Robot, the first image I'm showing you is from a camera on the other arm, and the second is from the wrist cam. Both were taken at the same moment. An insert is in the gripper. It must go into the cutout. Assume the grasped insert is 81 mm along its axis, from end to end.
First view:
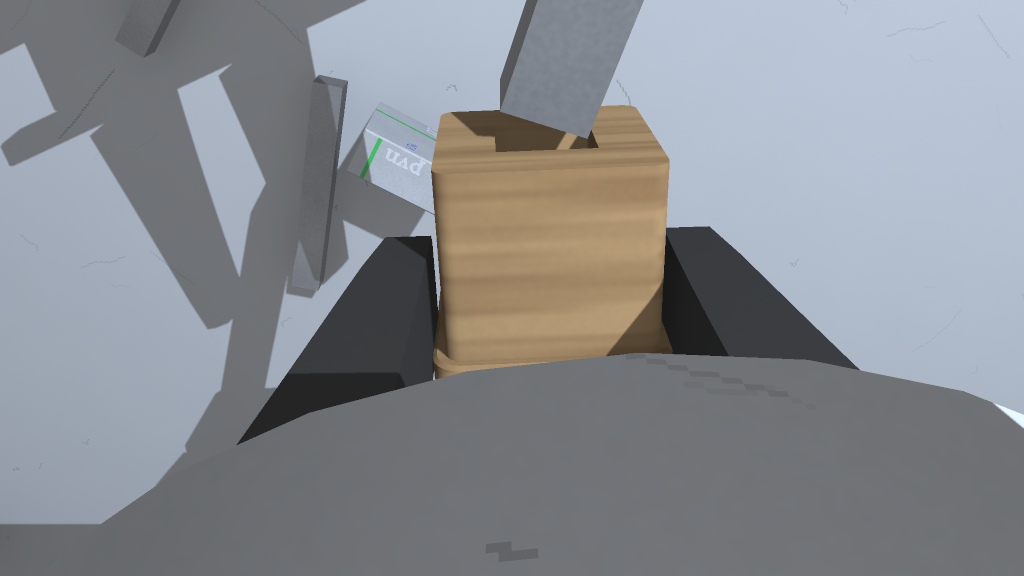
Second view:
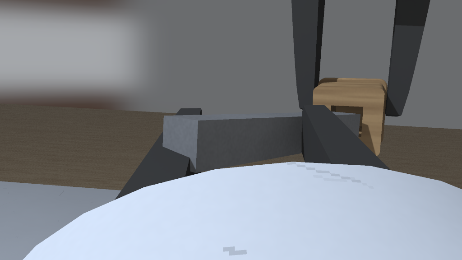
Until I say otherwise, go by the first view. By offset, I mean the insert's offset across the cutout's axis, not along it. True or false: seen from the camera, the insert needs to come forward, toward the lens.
True
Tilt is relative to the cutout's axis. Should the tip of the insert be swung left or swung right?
It should be swung right.
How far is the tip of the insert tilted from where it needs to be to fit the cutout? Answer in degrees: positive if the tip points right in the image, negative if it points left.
-20°
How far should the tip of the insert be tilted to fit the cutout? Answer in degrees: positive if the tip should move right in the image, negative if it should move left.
+20°
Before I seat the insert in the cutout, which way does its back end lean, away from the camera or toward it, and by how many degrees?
Toward the camera, by 6 degrees.
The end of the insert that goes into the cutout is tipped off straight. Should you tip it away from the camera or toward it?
toward
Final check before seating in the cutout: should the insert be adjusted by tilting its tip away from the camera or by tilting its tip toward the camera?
It should be adjusted by tilting its tip 6° toward the camera.
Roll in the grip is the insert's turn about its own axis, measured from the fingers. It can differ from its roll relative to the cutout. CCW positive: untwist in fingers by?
+6°
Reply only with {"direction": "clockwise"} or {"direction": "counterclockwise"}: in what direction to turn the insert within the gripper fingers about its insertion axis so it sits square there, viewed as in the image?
{"direction": "counterclockwise"}
